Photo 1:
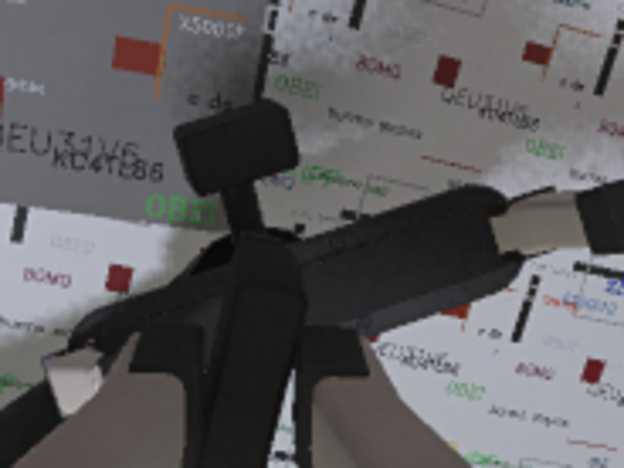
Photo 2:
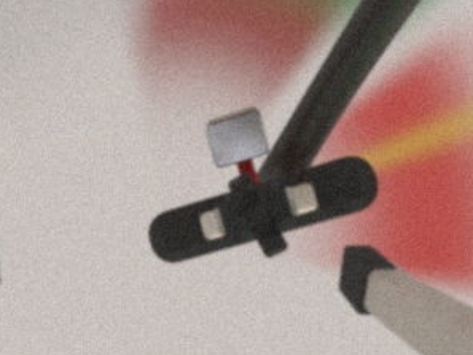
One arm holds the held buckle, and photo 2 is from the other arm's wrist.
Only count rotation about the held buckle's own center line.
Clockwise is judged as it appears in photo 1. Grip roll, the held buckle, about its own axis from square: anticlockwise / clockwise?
Clockwise
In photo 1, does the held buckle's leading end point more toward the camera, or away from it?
Away
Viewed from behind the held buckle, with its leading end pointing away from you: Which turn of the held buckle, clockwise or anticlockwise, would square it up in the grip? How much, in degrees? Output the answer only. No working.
12° anticlockwise
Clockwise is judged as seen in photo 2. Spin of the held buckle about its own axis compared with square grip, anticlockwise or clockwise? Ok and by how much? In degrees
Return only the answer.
12° anticlockwise
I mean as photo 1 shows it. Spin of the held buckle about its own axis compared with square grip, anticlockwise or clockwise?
Clockwise
